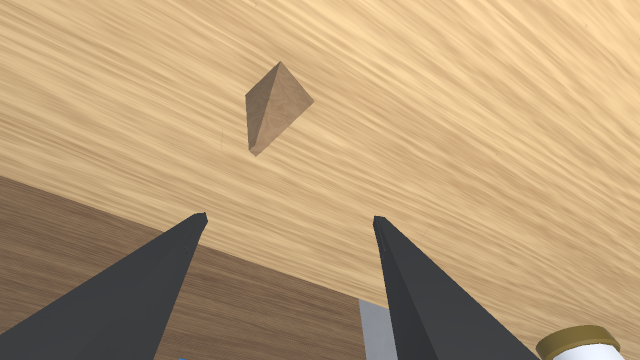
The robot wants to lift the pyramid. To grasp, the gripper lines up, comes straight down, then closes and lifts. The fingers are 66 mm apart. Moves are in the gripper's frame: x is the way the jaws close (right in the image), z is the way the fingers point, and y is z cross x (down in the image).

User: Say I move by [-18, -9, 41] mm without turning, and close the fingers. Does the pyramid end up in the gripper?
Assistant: No.
